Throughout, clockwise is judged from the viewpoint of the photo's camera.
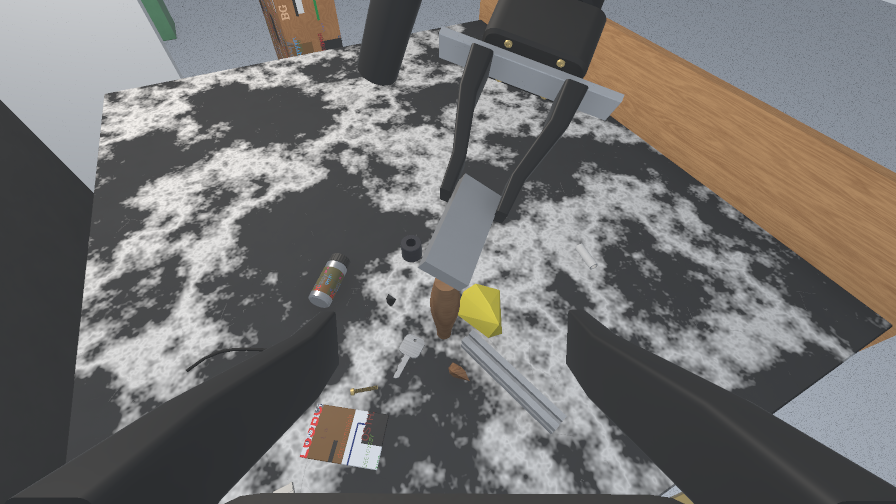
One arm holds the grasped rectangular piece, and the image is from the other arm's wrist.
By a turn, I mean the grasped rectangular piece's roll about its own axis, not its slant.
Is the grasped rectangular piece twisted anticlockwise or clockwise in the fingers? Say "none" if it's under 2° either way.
clockwise
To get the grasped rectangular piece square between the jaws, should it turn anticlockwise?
yes
